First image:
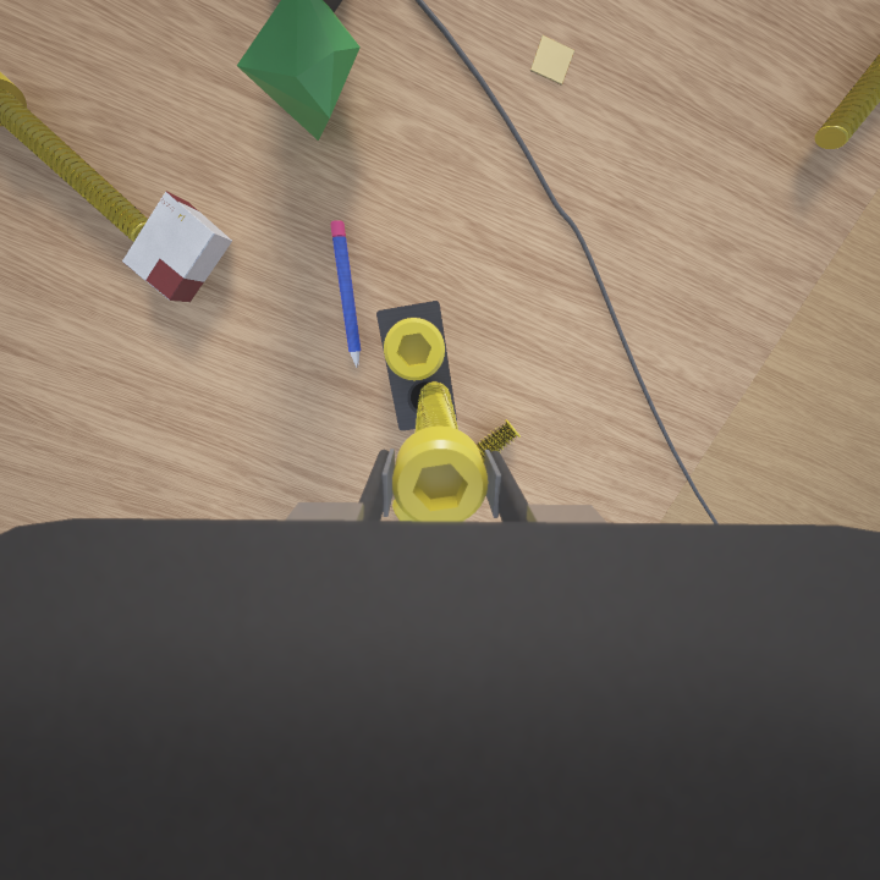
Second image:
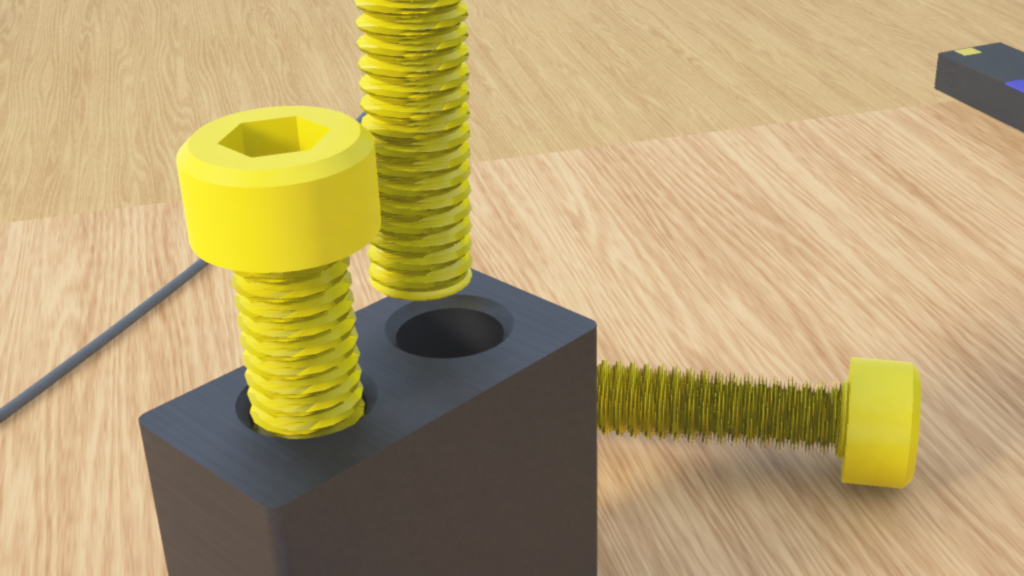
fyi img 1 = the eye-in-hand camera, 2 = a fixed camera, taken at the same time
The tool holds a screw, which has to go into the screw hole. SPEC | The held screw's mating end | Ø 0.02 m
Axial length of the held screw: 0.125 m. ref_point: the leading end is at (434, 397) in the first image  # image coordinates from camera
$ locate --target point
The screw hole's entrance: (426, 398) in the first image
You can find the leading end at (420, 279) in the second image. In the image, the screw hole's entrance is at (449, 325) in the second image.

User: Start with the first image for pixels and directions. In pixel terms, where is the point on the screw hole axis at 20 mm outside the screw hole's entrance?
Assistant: (426, 404)

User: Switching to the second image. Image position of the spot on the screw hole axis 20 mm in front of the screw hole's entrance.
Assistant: (443, 230)

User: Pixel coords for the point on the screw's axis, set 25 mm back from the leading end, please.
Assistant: (416, 155)

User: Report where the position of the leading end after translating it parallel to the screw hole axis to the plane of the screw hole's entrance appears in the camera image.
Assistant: (423, 318)

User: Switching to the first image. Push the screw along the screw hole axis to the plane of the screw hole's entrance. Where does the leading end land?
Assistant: (434, 394)

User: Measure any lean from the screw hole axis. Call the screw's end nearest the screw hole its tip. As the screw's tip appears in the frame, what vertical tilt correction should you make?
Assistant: Tip tilted down

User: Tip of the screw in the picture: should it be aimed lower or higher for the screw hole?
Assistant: lower

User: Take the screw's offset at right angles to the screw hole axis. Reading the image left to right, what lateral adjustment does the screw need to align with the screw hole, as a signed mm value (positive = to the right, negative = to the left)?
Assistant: -5.3 mm

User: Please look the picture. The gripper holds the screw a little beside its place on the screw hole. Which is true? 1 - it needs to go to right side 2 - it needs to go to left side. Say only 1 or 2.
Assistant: 2

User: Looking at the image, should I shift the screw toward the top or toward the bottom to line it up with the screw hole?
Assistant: Shift it toward the bottom of the image.

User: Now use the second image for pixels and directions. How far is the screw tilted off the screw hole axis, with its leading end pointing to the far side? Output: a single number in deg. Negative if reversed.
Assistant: -1.4

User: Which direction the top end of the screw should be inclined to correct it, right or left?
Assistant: It should be inclined to the left.
